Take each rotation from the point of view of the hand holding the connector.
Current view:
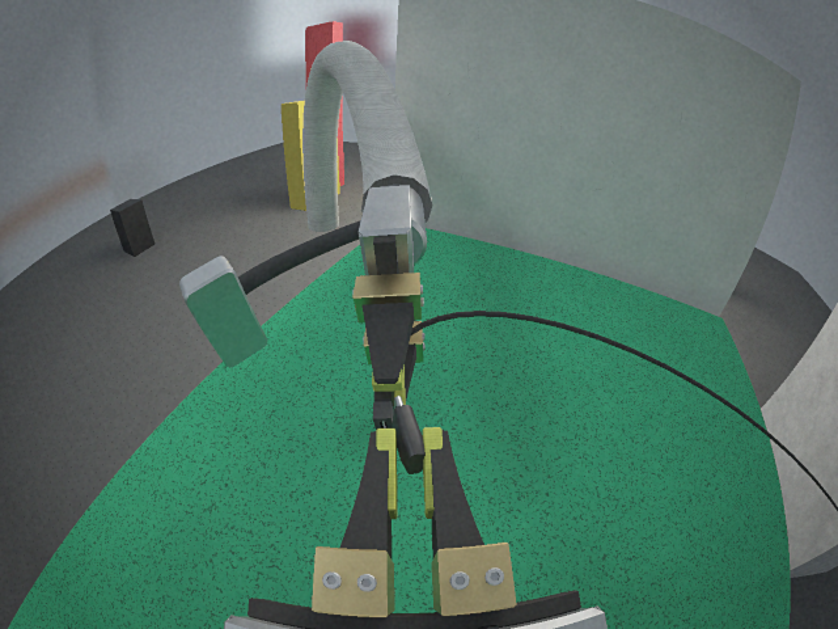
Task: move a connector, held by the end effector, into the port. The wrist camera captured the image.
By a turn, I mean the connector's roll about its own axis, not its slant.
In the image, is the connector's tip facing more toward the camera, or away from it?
Away

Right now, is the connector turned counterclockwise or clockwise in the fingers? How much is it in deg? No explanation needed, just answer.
6.7° clockwise
